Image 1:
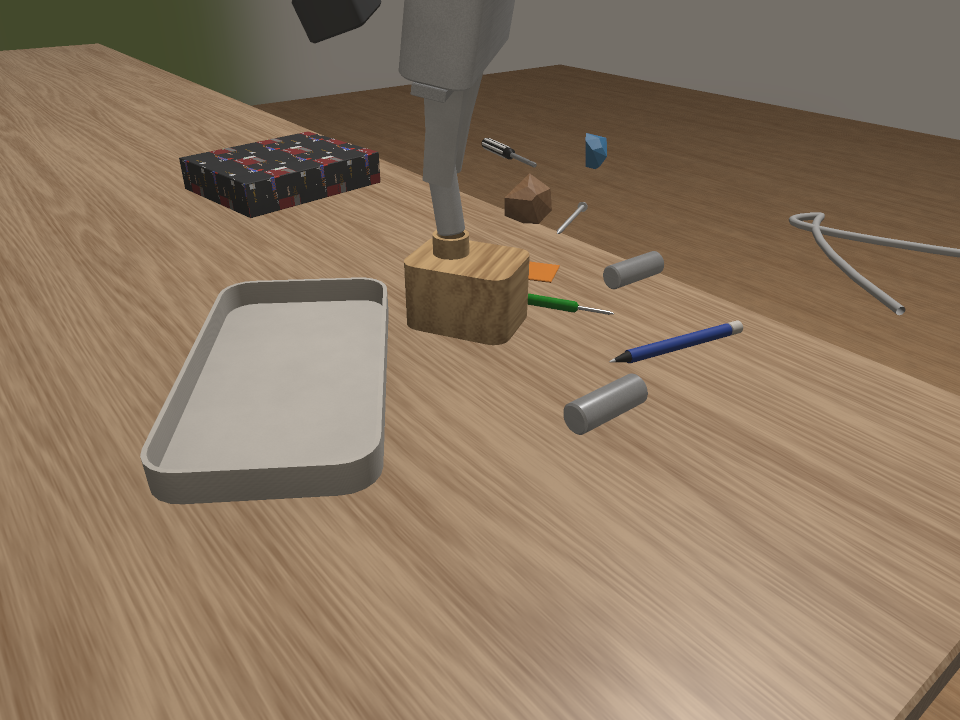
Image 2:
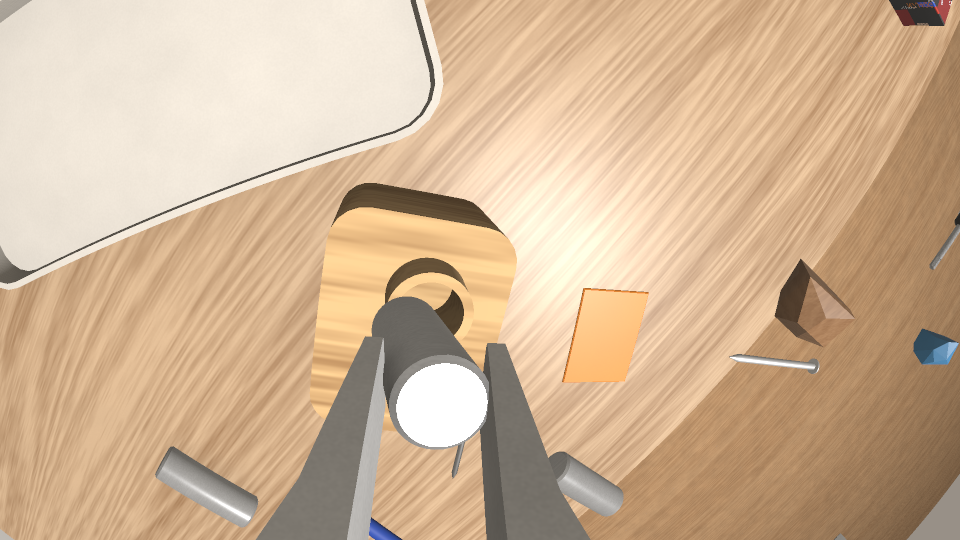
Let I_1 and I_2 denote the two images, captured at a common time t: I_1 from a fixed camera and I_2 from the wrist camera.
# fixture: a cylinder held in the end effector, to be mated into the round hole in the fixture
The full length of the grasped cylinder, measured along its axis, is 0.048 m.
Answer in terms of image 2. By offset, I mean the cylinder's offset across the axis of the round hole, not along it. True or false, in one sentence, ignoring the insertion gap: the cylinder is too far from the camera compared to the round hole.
True, it is too far from the camera.

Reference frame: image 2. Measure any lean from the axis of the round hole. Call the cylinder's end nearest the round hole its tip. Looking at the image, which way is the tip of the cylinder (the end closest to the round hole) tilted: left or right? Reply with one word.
left

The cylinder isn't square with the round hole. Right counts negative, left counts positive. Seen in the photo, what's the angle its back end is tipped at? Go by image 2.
-6°

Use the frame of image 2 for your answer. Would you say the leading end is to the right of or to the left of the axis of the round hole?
Left

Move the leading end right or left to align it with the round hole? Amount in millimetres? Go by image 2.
Right, 6.8 mm

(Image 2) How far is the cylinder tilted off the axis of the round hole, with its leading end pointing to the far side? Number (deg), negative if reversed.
9

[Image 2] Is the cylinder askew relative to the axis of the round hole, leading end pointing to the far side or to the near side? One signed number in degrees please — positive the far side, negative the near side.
9
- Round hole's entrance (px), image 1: (450, 234)
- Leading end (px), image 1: (451, 232)
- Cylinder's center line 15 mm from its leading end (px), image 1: (447, 208)
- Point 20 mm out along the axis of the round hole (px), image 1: (450, 203)
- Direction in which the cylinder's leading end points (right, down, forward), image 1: [0.14, 0.90, 0.41]
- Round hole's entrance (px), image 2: (430, 314)
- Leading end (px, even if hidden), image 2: (405, 328)
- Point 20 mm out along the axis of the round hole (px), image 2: (438, 350)
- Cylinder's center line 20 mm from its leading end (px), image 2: (417, 353)
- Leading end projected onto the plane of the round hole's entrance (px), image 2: (404, 322)
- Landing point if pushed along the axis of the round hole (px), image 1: (451, 238)

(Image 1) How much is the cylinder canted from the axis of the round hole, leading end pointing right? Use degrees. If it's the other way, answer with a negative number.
8

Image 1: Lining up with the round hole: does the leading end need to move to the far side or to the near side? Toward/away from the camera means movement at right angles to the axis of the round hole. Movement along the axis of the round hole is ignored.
Far side

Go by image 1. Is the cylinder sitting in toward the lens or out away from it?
in
